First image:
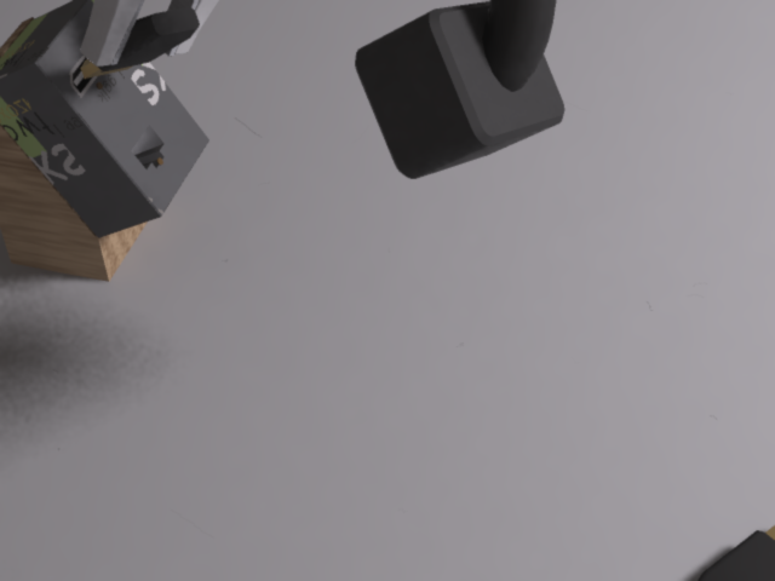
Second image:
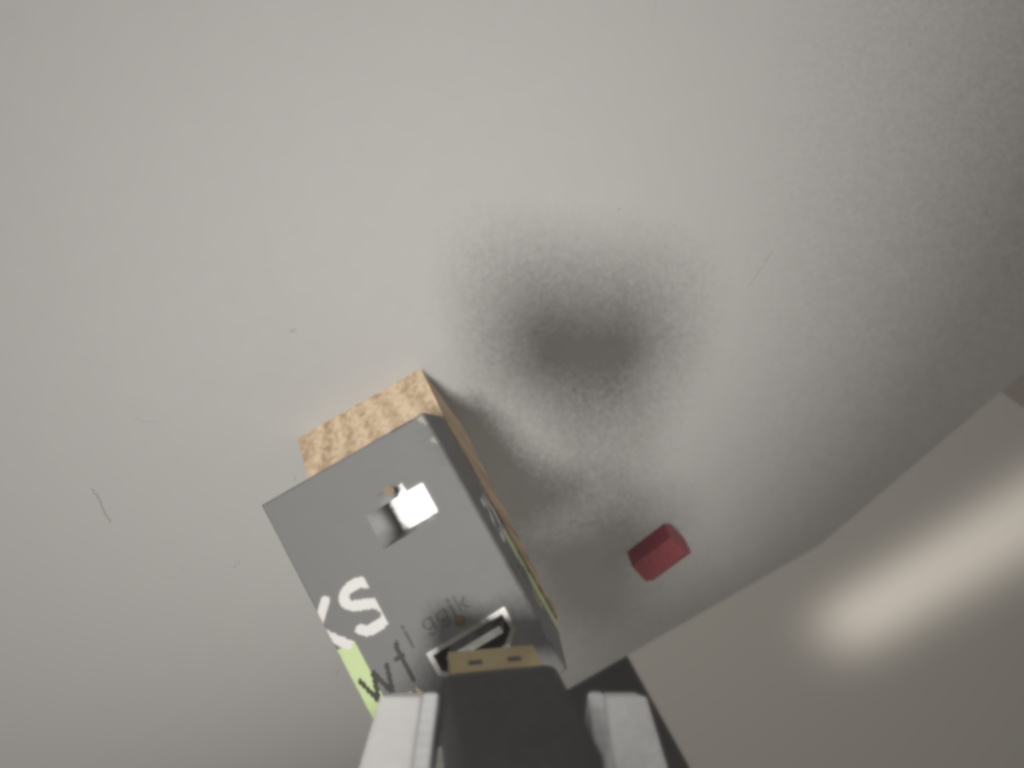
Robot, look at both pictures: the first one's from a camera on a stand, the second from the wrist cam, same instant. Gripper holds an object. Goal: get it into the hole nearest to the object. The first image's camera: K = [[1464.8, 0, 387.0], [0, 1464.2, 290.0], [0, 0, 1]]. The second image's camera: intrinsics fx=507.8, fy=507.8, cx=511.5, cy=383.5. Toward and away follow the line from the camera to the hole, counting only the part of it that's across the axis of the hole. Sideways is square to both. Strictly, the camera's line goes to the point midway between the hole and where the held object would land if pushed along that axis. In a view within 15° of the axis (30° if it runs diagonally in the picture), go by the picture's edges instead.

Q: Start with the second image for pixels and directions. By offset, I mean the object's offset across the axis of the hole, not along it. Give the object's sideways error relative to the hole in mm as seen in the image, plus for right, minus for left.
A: +3 mm
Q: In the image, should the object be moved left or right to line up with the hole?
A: Left
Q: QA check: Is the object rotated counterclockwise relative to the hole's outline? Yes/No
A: No
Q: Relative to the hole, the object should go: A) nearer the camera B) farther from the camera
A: B
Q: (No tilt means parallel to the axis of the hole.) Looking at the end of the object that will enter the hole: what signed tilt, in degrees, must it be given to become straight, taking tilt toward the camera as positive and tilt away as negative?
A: -2°
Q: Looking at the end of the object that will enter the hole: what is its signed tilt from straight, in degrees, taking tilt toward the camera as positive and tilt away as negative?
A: 2°
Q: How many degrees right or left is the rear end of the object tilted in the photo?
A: 11° right.
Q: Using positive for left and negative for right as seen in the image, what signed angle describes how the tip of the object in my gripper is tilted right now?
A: 11°
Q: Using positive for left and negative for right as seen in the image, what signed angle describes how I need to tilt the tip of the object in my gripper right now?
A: -11°
